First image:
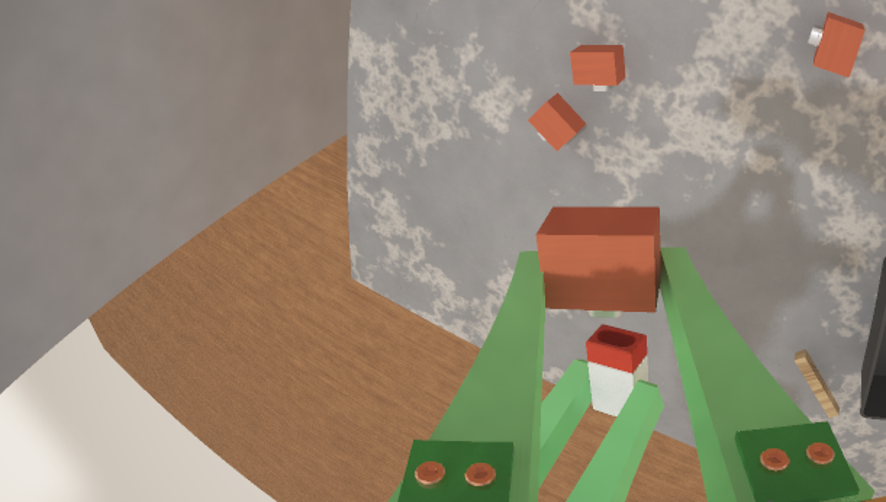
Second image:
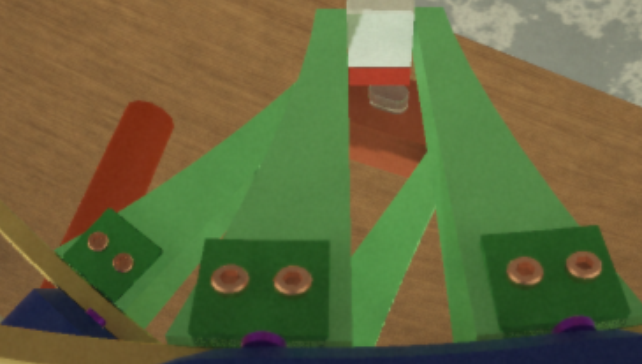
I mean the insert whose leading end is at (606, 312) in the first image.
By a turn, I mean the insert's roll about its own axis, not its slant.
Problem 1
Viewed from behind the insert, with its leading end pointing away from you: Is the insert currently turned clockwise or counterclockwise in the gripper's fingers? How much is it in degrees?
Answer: 13 degrees clockwise
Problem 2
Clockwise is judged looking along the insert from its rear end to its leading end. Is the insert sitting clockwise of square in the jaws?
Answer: yes
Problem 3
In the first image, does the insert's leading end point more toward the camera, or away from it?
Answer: away
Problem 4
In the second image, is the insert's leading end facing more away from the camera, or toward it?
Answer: toward
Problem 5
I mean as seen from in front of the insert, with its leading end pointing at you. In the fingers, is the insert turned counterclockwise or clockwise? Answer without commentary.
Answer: counterclockwise
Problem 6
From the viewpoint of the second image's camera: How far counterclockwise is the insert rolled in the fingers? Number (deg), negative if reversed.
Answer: +13
